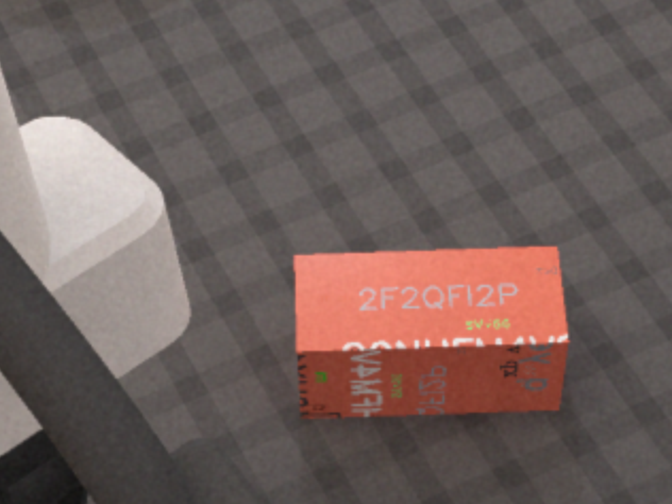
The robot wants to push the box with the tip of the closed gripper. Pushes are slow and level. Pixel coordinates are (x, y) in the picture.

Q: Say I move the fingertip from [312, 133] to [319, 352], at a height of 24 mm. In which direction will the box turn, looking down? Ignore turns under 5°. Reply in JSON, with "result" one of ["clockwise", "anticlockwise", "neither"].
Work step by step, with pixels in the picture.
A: In the picture, it goes mostly down.
The center of mass is at [427, 333]. Projected to the push's height, it's at [428, 313].
The push's line passes left of the center of mass.
Pushing down, left of the center of mass, turns it counterclockwise.
Answer: {"result": "anticlockwise"}
